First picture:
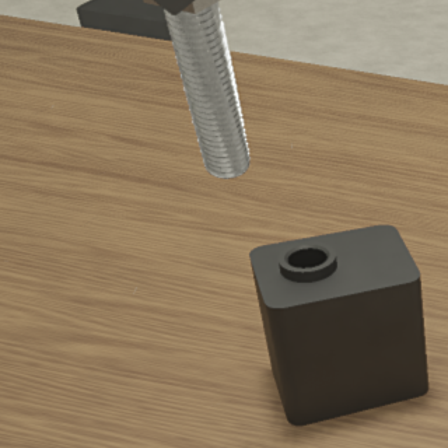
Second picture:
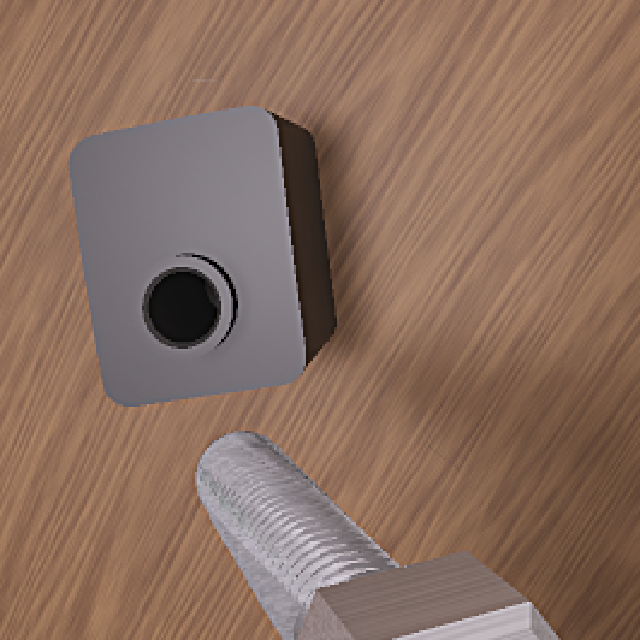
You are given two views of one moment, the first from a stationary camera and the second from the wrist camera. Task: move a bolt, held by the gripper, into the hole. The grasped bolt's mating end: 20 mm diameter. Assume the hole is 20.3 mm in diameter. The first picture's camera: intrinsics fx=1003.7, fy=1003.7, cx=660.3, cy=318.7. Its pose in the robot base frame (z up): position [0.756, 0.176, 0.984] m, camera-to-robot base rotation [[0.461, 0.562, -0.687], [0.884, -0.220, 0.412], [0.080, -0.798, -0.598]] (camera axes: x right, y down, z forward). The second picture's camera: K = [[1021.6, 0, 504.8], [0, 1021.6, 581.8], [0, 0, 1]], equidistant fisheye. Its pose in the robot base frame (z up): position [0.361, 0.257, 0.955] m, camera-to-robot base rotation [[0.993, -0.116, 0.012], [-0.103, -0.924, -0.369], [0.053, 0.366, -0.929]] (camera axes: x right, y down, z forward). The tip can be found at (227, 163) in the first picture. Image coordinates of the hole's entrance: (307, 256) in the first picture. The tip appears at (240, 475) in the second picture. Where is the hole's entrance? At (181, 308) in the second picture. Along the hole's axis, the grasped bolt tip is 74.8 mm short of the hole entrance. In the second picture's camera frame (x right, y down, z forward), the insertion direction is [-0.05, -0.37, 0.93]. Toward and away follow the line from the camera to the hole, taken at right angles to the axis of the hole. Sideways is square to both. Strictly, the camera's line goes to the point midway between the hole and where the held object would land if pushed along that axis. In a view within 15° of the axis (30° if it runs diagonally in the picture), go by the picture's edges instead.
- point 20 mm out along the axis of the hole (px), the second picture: (162, 316)
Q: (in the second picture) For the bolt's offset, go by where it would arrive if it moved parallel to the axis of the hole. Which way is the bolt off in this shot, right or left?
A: It's off to the right.
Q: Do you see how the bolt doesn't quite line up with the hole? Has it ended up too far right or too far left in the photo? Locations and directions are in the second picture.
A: It's ended up too far right.
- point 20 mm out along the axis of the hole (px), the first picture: (302, 224)
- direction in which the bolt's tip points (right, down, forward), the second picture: [-0.42, -0.34, 0.84]
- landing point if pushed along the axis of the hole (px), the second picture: (292, 403)
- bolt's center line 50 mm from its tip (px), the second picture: (297, 548)
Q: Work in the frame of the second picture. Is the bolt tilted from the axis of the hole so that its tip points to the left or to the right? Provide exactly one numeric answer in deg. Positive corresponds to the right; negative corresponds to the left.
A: -22
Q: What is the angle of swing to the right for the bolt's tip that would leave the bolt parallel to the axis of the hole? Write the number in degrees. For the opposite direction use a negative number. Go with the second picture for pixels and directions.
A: +22
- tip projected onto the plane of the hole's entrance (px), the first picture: (254, 296)
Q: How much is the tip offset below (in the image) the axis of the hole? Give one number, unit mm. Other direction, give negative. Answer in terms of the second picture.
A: +28.5
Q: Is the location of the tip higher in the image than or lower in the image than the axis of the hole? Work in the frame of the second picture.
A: lower
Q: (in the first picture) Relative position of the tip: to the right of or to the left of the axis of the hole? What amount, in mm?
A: left, 28.6 mm
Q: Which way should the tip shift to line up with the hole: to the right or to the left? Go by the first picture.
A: right
